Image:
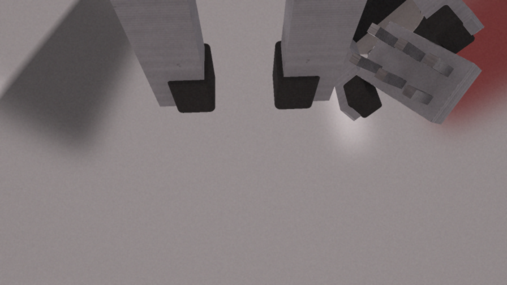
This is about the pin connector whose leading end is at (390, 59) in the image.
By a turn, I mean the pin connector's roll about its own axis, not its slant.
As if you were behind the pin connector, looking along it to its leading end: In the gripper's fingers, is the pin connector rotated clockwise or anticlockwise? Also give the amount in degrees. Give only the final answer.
22 degrees clockwise
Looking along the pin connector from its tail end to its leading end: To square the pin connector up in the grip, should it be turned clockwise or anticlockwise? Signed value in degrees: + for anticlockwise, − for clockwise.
22
